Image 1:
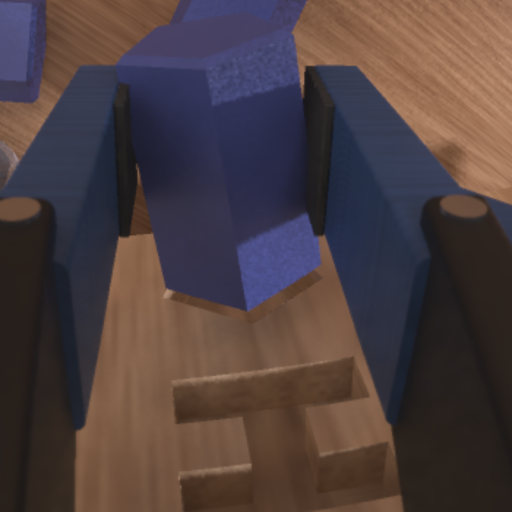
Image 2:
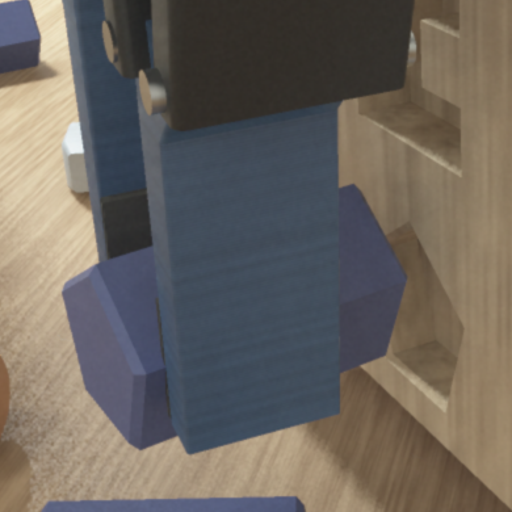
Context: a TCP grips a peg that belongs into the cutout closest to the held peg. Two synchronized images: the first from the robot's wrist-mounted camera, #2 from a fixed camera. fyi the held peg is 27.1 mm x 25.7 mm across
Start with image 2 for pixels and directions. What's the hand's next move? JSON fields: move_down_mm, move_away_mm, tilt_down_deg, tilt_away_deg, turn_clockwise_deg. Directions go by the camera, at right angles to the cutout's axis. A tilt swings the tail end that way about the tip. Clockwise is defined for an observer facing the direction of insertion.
{"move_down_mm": 9.6, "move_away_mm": 6.8, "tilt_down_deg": -3, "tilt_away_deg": 4, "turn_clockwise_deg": -4}
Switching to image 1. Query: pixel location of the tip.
[242, 268]
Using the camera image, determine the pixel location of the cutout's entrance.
[240, 273]
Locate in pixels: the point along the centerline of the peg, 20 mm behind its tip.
[225, 169]
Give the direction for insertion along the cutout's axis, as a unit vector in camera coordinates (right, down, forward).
[0.08, 0.93, 0.36]
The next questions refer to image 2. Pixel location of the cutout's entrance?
[412, 314]
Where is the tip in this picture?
[361, 264]
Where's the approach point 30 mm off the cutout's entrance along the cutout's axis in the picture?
[239, 367]
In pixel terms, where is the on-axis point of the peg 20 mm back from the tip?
[246, 304]
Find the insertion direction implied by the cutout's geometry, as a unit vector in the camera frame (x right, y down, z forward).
[0.89, -0.24, 0.38]
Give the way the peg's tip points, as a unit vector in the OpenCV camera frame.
[0.85, -0.28, 0.45]
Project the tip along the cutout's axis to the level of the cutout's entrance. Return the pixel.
[412, 249]
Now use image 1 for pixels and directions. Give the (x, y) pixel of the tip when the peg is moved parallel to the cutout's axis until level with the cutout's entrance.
[244, 309]
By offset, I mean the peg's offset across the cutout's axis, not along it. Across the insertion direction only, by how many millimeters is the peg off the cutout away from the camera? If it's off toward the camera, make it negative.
-11.8 mm
